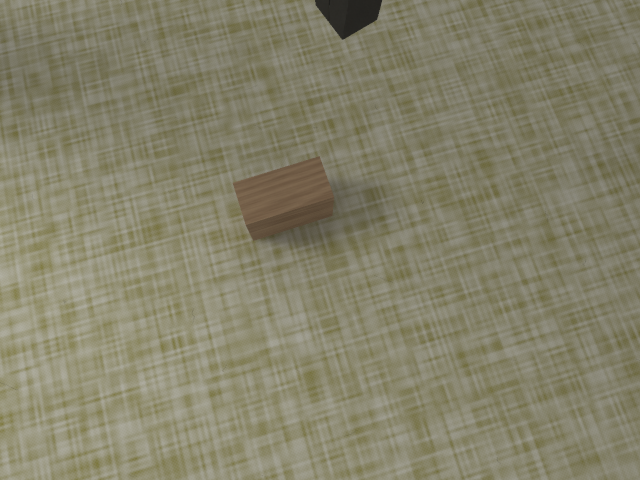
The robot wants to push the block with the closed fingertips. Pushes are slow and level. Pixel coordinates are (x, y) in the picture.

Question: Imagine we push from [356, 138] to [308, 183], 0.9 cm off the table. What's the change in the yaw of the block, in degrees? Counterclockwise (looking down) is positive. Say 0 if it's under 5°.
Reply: 0
